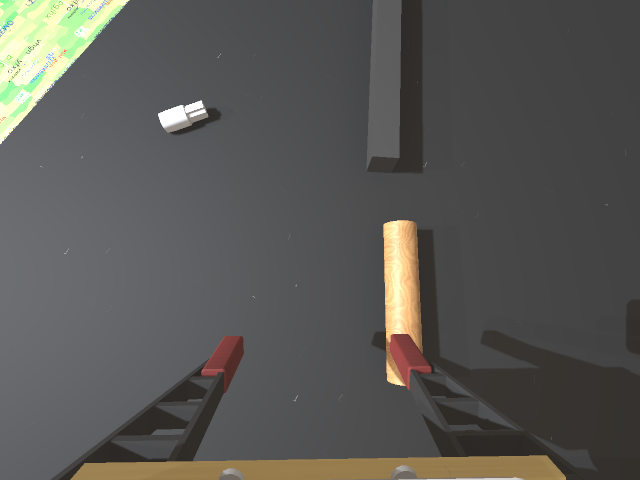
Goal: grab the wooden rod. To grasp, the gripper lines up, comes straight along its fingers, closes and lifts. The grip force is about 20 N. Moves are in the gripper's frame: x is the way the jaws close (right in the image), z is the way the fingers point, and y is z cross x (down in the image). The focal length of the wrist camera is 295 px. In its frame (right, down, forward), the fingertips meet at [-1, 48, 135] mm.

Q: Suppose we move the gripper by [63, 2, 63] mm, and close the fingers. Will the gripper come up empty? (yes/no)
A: yes
